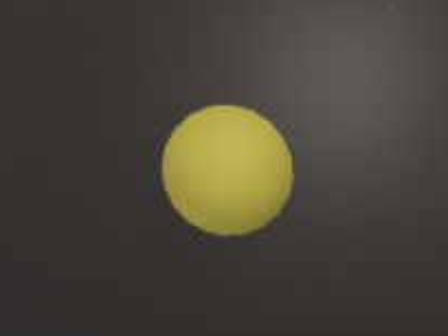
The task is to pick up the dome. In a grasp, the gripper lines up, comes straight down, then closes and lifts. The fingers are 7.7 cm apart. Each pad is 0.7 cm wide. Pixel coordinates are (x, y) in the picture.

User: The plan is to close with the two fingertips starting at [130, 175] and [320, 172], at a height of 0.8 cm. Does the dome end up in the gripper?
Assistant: Yes.
